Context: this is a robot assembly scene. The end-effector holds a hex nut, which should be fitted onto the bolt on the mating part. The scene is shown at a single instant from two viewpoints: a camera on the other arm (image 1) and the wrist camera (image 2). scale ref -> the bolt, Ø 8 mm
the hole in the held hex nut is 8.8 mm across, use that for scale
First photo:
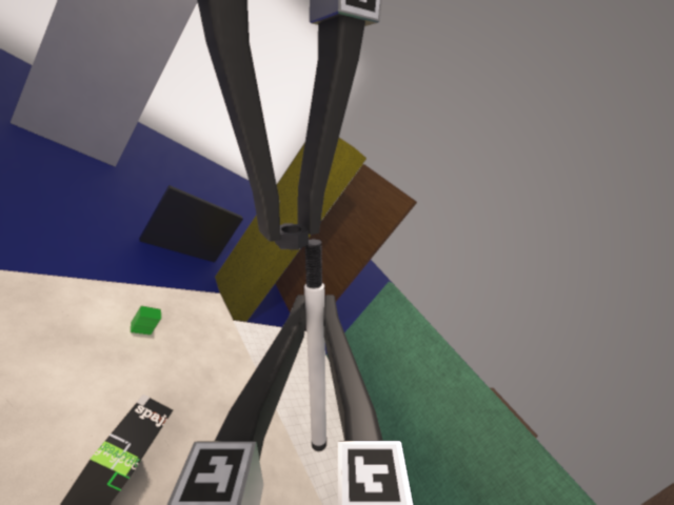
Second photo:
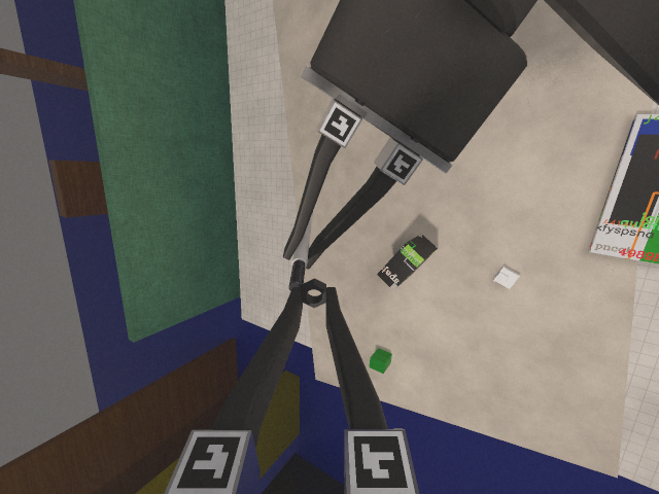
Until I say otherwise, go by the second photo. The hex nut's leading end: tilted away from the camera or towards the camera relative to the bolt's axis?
away

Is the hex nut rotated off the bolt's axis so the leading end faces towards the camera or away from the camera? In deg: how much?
away, 6°

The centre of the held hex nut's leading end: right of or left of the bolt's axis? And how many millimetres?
right, 10 mm

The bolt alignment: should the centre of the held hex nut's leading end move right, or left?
left
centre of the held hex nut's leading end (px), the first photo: [291, 243]
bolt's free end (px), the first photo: [313, 242]
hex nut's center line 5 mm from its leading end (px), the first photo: [291, 233]
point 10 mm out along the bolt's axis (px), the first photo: [312, 220]
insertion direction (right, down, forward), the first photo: [0.00, 0.93, 0.36]
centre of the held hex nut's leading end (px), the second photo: [314, 289]
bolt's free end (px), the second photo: [295, 288]
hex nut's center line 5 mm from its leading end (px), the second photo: [314, 294]
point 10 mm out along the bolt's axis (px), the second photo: [293, 300]
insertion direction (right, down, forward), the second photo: [0.00, -0.53, 0.85]
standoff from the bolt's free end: 1 mm
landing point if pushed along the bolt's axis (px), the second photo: [314, 288]
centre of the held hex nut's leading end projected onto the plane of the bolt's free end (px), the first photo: [291, 246]

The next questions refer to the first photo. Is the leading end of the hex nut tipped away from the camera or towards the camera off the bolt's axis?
away

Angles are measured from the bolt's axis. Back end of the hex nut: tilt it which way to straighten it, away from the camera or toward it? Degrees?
Away from the camera, 6°
